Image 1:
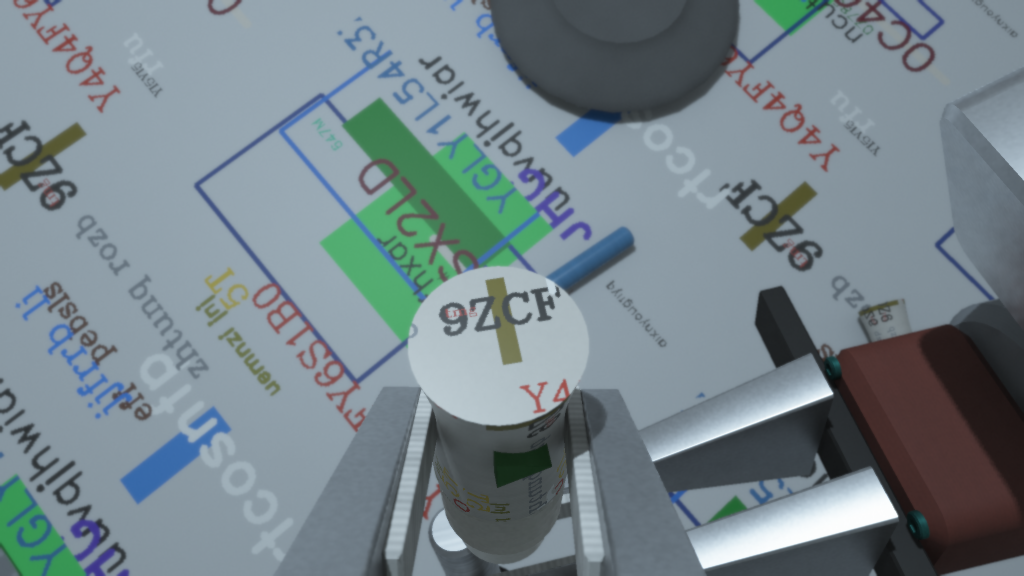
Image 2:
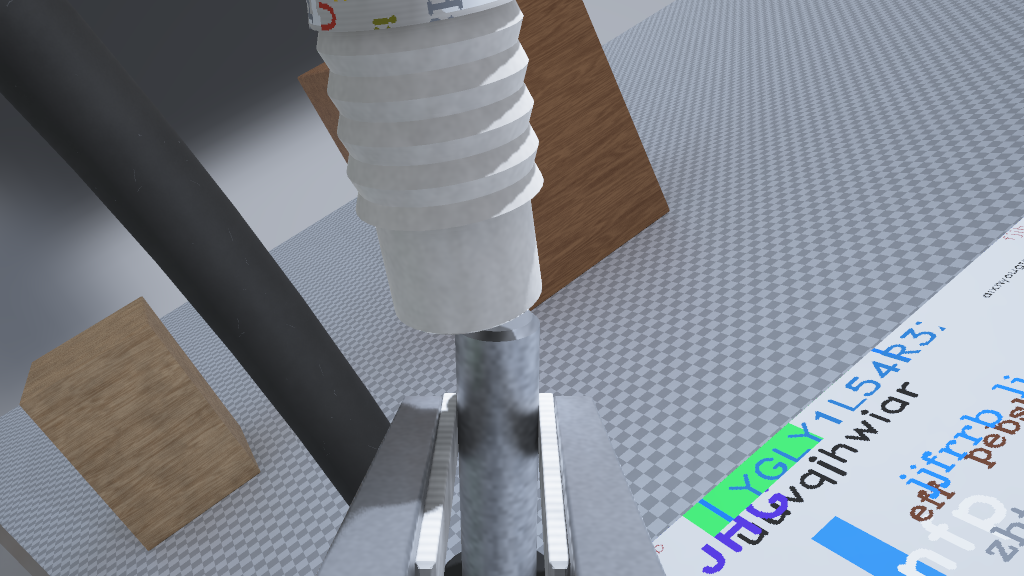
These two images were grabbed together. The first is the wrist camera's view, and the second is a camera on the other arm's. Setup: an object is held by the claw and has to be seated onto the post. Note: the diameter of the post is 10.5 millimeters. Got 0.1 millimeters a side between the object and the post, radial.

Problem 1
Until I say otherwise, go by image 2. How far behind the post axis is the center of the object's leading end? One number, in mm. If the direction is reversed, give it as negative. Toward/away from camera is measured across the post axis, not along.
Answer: -9.0
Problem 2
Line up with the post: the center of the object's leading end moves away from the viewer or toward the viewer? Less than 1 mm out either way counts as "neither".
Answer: Away
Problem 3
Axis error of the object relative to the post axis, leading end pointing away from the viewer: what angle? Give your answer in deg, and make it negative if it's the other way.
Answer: 5
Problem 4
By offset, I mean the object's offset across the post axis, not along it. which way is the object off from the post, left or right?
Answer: left
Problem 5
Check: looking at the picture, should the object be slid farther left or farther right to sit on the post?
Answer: Farther right
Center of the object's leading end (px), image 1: (502, 517)
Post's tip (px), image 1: (455, 527)
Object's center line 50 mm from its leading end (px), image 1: (499, 393)
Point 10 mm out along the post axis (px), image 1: (446, 504)
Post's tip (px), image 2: (497, 316)
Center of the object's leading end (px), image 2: (468, 297)
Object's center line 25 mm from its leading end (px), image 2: (426, 66)
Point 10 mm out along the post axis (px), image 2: (496, 238)
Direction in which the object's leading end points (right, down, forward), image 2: [0.13, 0.88, 0.46]
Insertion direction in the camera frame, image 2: [0.00, 0.92, 0.38]
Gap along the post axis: 6.4 mm
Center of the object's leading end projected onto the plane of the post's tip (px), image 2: (469, 349)
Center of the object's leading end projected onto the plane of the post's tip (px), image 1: (507, 531)
